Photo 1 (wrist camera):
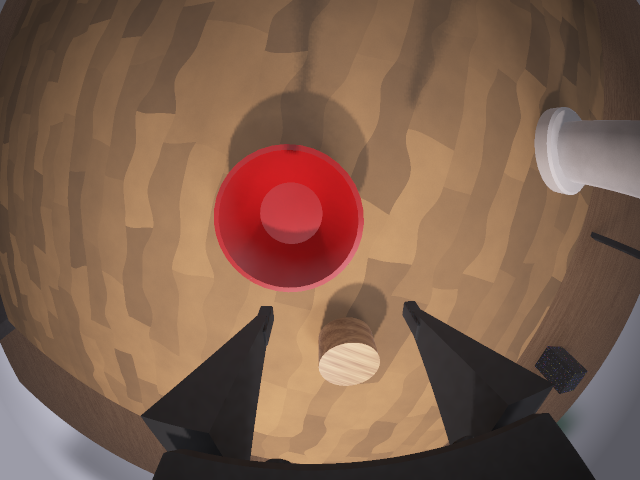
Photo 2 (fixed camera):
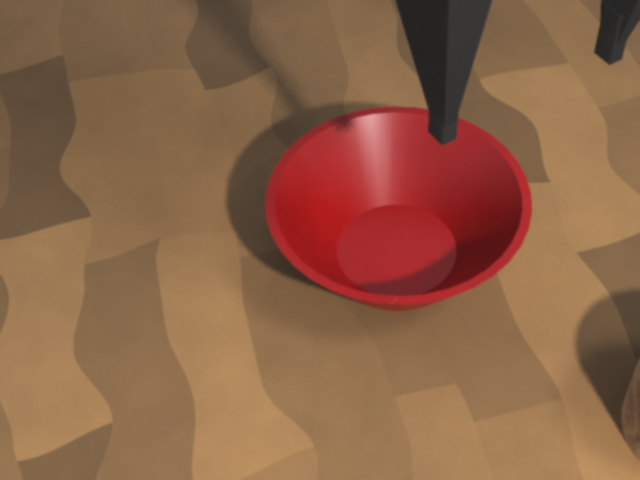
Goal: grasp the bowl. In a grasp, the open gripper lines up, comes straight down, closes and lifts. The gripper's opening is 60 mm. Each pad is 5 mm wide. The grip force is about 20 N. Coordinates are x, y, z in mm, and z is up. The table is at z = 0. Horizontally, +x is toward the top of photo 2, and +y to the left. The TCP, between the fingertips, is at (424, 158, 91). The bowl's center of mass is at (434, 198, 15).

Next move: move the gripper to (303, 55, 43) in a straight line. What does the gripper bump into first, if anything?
Nothing
